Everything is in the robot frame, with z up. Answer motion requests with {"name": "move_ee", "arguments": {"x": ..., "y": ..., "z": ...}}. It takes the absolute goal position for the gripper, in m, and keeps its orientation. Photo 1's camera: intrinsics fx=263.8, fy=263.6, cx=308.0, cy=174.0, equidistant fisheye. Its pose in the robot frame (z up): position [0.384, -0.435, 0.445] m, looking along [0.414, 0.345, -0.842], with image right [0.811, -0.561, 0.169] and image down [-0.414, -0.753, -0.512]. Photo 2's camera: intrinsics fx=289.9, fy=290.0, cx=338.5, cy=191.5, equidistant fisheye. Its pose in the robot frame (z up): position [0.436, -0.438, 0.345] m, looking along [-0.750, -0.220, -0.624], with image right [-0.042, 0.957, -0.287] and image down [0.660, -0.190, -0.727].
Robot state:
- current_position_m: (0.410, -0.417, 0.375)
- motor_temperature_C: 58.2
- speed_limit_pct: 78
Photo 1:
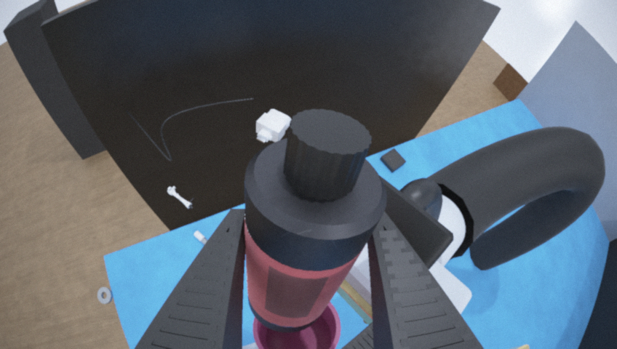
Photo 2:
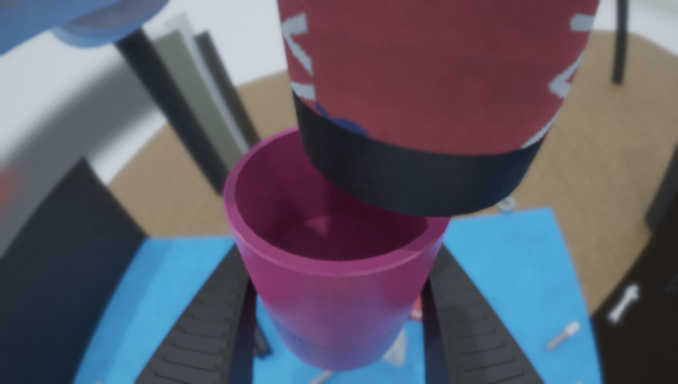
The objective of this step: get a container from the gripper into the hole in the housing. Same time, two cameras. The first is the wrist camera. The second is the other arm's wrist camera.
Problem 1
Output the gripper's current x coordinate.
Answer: 0.410 m
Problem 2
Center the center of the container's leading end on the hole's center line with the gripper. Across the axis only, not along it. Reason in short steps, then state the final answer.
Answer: Now at (0.410, -0.417, 0.375)
Move by (-0.003, -0.011, 0.003)
x: 0.410 - 0.003 = 0.407
y: -0.417 - 0.011 = -0.428
z: 0.375 + 0.003 = 0.378
Final answer: {"name": "move_ee", "arguments": {"x": 0.407, "y": -0.428, "z": 0.378}}
